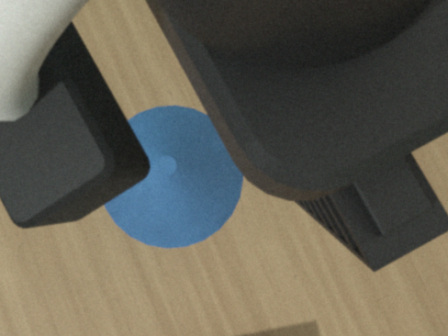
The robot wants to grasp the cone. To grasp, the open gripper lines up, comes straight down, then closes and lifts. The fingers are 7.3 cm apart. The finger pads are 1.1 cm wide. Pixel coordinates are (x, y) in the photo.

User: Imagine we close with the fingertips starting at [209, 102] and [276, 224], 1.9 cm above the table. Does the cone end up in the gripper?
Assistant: No
